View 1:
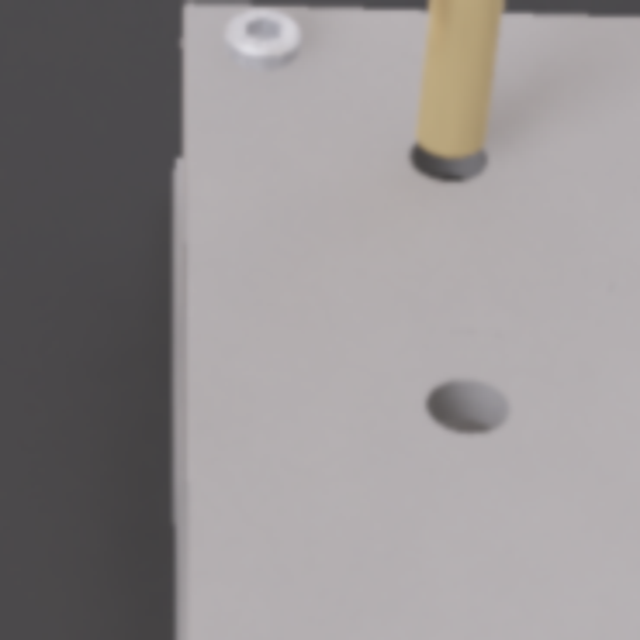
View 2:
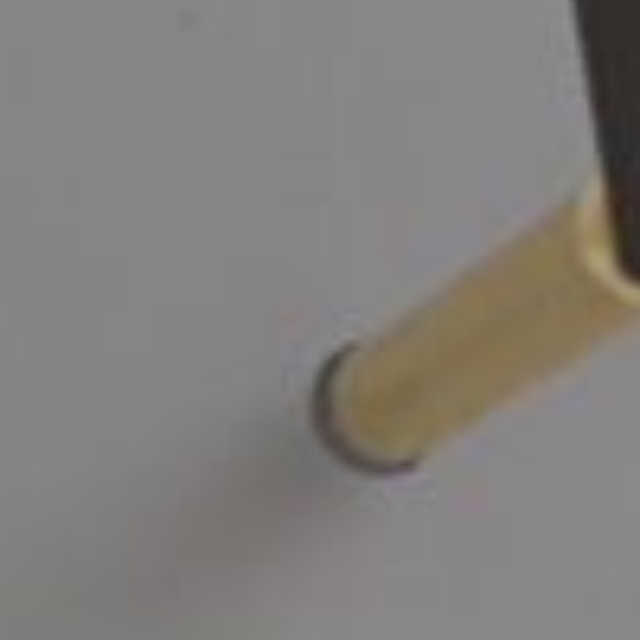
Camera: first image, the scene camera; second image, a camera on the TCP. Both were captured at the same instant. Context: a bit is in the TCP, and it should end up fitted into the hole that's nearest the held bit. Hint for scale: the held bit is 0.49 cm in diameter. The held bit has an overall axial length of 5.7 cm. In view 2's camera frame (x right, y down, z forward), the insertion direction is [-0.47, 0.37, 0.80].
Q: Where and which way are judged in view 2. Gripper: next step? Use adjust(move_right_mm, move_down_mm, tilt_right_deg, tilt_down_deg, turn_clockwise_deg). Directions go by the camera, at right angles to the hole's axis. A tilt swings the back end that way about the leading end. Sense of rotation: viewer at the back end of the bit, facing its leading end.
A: adjust(0.0, -0.1, 1, -2, 0)
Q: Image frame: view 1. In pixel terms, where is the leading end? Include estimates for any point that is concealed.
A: (450, 141)
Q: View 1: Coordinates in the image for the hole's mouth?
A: (448, 158)
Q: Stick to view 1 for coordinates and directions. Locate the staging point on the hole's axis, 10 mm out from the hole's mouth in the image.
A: (461, 38)
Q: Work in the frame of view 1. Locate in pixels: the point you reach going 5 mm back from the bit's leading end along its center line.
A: (457, 81)
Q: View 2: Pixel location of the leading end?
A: (387, 403)
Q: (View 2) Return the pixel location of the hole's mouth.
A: (376, 408)
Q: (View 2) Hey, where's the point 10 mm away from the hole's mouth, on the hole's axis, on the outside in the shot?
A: (472, 338)
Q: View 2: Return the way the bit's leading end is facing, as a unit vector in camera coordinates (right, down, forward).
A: [-0.46, 0.35, 0.82]
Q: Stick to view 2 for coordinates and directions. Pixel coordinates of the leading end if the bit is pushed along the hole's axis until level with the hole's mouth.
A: (375, 411)
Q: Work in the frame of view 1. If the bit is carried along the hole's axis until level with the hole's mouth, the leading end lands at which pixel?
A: (448, 157)
